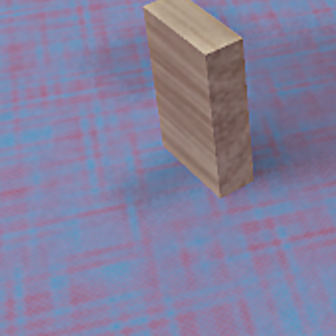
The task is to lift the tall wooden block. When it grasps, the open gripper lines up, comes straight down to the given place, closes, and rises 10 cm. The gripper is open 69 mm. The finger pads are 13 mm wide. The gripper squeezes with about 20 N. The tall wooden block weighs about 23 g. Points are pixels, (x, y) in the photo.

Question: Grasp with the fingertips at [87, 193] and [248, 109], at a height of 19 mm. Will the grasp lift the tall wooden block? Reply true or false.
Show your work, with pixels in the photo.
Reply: Way in: clear.
The fingers overlap it by 45 mm from their tips.
Width at the pads: 14 mm
Once gripped, the pads press on it head-on.
Weight: about 23 g
Center of mass: [200, 96], 4 mm horizontally from the middle of where it's gripped
The pads can hold that.
Answer: true
